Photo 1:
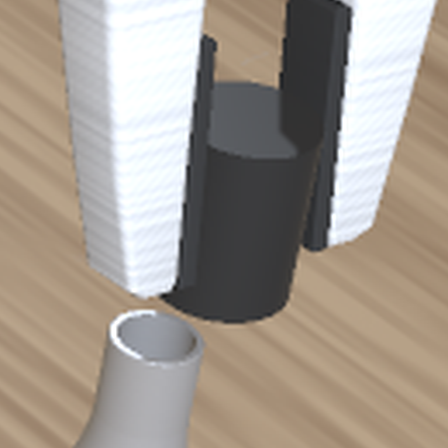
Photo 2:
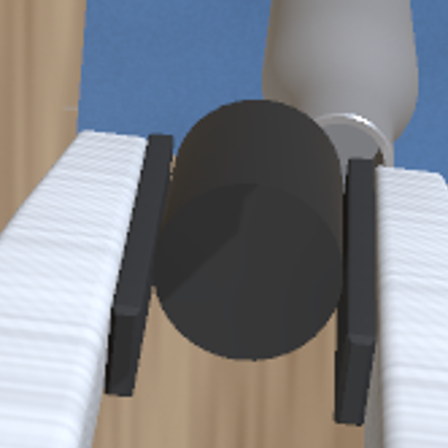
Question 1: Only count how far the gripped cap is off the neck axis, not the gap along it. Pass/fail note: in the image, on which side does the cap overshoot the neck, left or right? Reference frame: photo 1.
Right
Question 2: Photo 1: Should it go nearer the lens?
Yes
